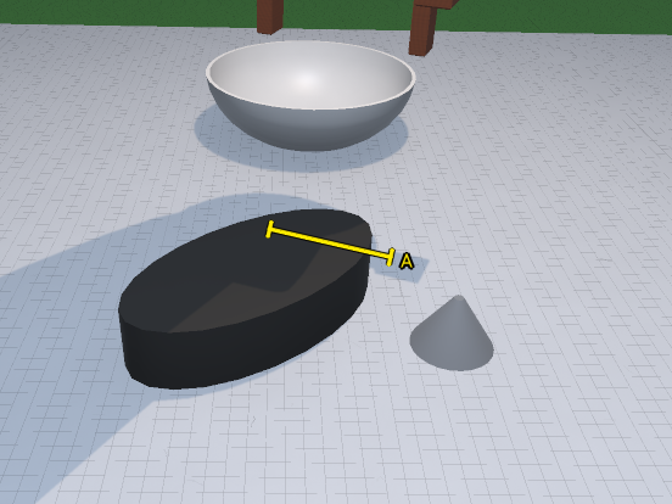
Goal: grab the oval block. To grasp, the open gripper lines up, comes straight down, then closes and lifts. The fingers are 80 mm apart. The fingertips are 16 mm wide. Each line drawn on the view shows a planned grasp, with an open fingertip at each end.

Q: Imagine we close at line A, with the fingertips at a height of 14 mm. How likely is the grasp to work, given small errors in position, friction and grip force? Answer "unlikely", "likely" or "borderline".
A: unlikely
